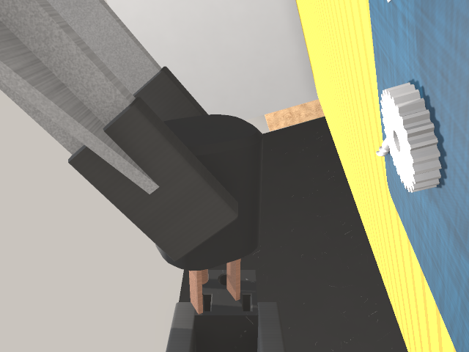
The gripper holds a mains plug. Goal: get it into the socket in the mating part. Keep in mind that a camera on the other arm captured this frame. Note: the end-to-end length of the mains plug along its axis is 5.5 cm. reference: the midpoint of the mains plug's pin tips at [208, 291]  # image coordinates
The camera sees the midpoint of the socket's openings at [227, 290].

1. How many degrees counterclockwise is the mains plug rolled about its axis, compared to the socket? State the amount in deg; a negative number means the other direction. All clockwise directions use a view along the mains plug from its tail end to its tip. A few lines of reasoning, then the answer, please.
Across its tip, its midline runs from [188, 298] to [228, 284]
Matched to the socket, that would run from [186, 291] to [230, 291]
So it's rolled about 28° counterclockwise
=> 28

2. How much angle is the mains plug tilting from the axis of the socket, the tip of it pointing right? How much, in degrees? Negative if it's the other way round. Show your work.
Tip at [208, 291]
50 mm back along its center line: [204, 146]
If it were straight, that would be at [203, 147]
The difference has a component of 0.7 px right
At about 3.68 px/mm, that's 0.7 / 3.68 = 0.2 mm
Its tail end leans asin(0.2 / 50) = 0° that way
=> 0

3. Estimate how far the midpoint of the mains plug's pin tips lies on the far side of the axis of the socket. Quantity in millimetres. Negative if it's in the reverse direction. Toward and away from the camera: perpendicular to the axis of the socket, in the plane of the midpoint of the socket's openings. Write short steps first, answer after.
Tip at [208, 291], socket at [227, 290]
Gap along the axis ≈ 0.9 mm
Pushed straight in, it lands at [208, 293]
Its miss has a component of 2.1 px to the near side
Scale that way ≈ 2.1 px/mm
Offset = 2.1 / 2.1 = 1.0 mm
=> -1.0
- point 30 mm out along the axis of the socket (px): [226, 211]
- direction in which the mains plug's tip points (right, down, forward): [0.00, 0.91, 0.42]
